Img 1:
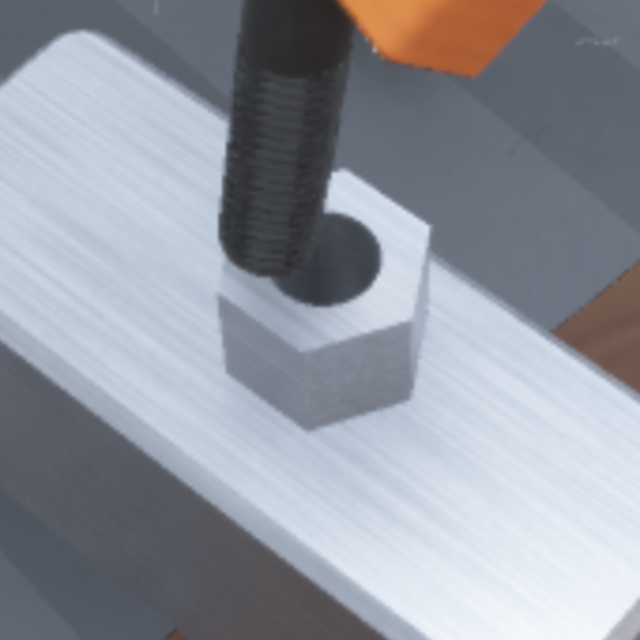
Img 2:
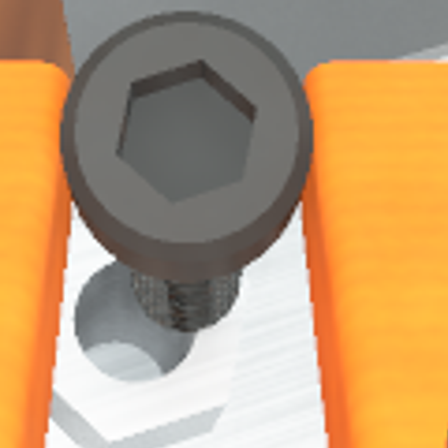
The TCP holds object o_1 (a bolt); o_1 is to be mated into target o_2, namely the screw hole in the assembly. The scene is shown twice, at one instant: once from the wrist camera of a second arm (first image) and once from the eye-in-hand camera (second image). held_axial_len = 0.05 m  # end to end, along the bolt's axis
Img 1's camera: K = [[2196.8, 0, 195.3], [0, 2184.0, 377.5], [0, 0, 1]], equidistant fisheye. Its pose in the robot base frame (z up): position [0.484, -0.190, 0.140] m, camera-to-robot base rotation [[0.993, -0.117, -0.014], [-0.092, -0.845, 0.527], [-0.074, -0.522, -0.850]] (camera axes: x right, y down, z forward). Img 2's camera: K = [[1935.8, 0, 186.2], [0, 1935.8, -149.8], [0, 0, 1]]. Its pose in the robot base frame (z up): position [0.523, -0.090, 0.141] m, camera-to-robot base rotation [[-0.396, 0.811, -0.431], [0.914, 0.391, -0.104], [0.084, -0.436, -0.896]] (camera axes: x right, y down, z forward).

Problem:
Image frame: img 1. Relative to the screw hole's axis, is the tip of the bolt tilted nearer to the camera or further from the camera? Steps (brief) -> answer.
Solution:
Tip at (267, 237)
20 mm back along its center line: (290, 79)
If it were straight, that would be at (254, 73)
The difference has a component of 6.8 px nearer to the camera
At about 10.98 px/mm, that's 6.8 / 10.98 = 0.6 mm
Its tail end leans asin(0.6 / 20) = 2° that way, so its tip points further from the camera
So: further

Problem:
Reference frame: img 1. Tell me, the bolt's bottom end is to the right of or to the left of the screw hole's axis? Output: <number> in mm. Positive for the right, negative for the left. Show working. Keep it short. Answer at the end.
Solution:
Tip at (267, 237), screw hole at (324, 258)
Gap along the axis ≈ 0.6 mm
Pushed straight in, it lands at (268, 241)
Its miss has a component of 54.7 px to the left
Scale that way ≈ 12.96 px/mm
Offset = 54.7 / 12.96 = 4.2 mm
So: -4.2

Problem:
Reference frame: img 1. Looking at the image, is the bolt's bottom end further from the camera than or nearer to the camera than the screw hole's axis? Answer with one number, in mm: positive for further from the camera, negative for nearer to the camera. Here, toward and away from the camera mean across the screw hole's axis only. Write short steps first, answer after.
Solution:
Img 1: tip at (267, 237), screw hole at (324, 258)
Img 2: tip at (186, 278), screw hole at (135, 319)
Let g be the gap along the axis, d the offset away from img 1's camera, and s the offset to the right in img 1
s ≈ -4.2 mm
In img 1 it looks 1.8 mm out along the axis: 0.57 g + 0.82 d + 0.02 s = 1.8
In img 2 it looks 2.7 mm across the axis (right is positive): 0.98 d - 0.21 s = 2.7
Solving: g = 0.6 mm, d = 1.9 mm
So: 1.9

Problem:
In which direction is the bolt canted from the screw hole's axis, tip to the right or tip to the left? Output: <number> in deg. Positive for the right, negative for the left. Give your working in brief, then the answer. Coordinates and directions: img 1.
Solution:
Tip at (267, 237)
20 mm back along its center line: (290, 79)
If it were straight, that would be at (254, 73)
The difference has a component of 35.2 px to the right
At about 14.34 px/mm, that's 35.2 / 14.34 = 2.5 mm
Its tail end leans asin(2.5 / 20) = 7° that way, so its tip points to the left
So: -7

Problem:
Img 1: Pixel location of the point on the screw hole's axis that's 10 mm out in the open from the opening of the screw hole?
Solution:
(320, 181)

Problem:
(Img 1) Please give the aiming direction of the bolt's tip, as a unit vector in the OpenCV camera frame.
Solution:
[-0.05, 0.50, 0.87]

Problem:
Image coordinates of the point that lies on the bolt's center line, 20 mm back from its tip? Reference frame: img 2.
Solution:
(186, 232)

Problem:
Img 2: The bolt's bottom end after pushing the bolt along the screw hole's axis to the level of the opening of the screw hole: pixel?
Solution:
(185, 280)
